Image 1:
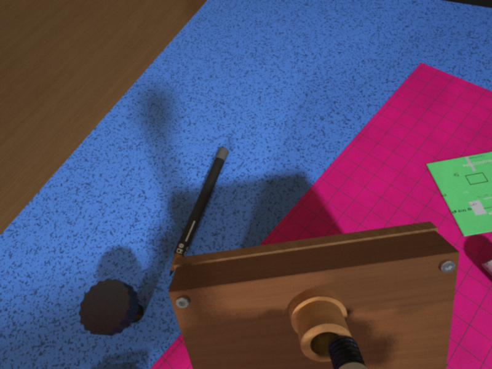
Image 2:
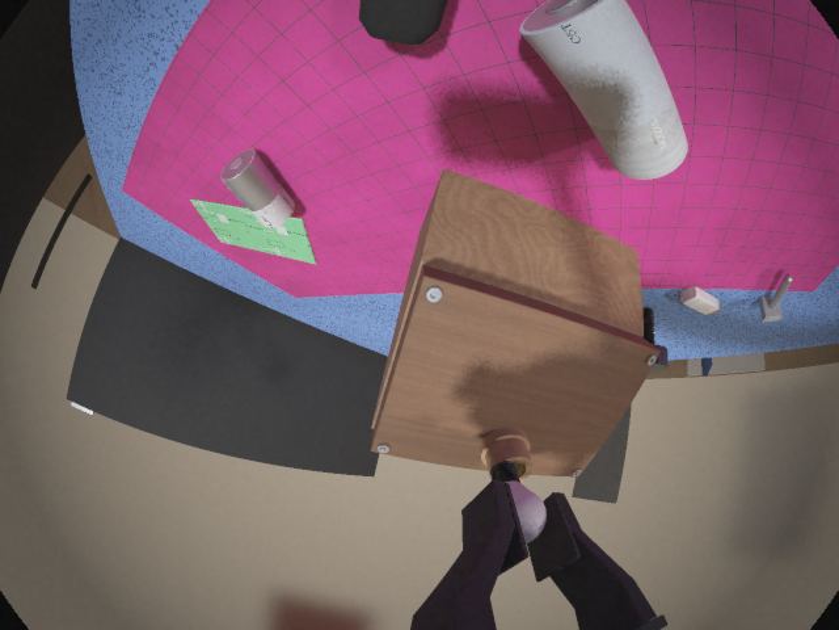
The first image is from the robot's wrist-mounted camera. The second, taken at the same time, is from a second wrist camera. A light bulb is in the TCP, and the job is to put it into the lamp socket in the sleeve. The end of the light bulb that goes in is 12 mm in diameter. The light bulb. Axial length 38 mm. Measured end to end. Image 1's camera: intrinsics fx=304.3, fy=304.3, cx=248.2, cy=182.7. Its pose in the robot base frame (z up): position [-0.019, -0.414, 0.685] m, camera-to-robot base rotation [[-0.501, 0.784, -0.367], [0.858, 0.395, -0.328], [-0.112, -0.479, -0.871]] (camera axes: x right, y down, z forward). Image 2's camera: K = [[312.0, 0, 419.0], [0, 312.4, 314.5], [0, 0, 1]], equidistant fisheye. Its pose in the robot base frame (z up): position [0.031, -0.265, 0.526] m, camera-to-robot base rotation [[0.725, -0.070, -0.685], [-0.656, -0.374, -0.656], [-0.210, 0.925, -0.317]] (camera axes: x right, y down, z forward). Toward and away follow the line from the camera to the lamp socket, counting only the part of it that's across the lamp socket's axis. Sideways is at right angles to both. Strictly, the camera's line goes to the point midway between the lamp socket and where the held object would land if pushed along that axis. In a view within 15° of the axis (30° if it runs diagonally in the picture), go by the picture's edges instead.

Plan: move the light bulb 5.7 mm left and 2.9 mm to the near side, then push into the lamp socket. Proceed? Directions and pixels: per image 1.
Yes. It's already straight, so go ahead.
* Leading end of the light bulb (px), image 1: (342, 345)
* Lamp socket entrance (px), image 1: (326, 344)
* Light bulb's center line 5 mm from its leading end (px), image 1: (345, 357)
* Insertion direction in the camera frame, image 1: [-0.01, -0.37, 0.93]
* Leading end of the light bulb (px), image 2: (502, 469)
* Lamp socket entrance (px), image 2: (512, 472)
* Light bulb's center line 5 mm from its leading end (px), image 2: (504, 477)
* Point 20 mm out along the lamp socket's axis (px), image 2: (522, 507)
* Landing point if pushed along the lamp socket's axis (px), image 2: (502, 468)
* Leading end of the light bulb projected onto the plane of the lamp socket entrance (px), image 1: (341, 345)
